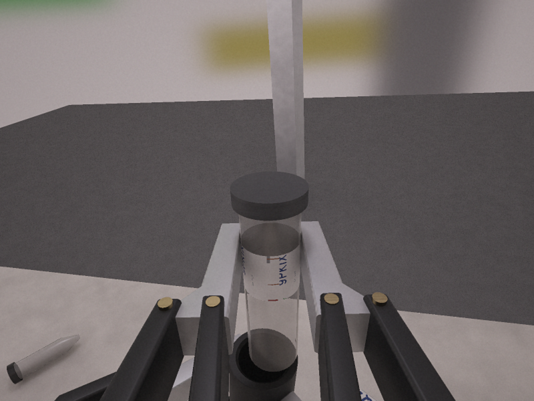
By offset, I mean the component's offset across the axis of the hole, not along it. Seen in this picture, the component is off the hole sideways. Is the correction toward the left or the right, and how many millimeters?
Toward the left, 5 mm
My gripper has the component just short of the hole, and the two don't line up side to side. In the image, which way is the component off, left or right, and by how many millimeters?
Right, 5 mm
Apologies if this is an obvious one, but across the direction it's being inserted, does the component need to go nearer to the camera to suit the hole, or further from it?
nearer
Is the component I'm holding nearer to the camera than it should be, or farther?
It's farther than it should be.
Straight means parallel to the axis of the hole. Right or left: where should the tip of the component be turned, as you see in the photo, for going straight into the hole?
left
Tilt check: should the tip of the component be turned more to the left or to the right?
left
